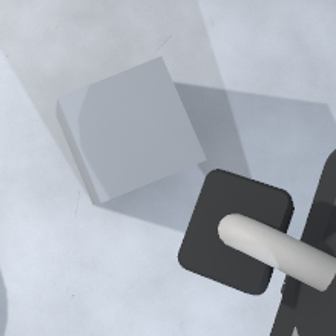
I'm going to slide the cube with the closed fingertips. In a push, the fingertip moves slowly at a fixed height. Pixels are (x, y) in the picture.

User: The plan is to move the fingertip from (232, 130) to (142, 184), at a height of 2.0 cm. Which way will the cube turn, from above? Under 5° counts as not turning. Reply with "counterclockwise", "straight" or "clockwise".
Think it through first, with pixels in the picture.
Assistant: In the picture, it goes mostly left.
The center of mass is at (125, 135).
The push's line passes below the center of mass.
Pushing left, below the center of mass, turns it clockwise.
Answer: clockwise
